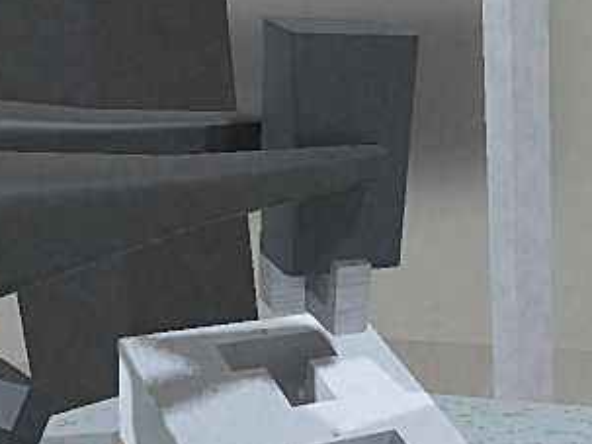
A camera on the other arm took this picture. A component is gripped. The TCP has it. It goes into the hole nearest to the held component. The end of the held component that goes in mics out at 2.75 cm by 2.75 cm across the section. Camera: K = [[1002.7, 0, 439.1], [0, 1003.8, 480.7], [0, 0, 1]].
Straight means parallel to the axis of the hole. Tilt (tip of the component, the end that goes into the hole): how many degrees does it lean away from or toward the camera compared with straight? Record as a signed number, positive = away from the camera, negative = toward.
-9°

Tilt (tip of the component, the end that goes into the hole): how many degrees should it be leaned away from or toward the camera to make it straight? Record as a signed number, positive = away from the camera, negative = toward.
9°

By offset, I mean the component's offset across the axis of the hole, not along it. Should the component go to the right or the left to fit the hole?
It should go to the left.

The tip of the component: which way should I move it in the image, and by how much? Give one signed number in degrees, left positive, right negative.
5°

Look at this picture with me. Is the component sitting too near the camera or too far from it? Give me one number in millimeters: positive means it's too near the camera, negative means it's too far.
-1.9 mm
